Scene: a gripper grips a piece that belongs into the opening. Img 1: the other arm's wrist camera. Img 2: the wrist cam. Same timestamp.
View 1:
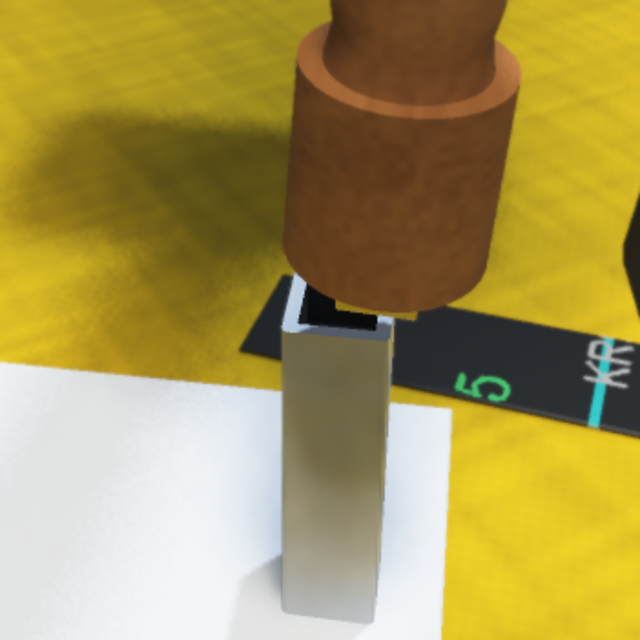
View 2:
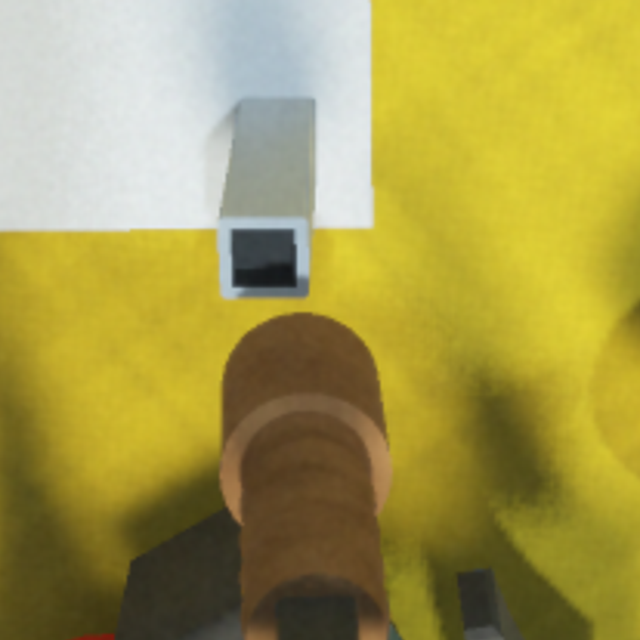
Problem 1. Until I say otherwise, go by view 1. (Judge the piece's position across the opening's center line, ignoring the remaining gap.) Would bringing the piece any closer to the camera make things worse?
Yes
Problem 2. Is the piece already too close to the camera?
Yes
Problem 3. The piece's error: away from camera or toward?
Toward the camera.
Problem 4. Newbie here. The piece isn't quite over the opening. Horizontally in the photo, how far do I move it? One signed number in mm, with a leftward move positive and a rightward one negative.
+3.6 mm
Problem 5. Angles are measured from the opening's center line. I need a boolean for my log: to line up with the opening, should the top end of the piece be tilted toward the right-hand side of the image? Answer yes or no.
no
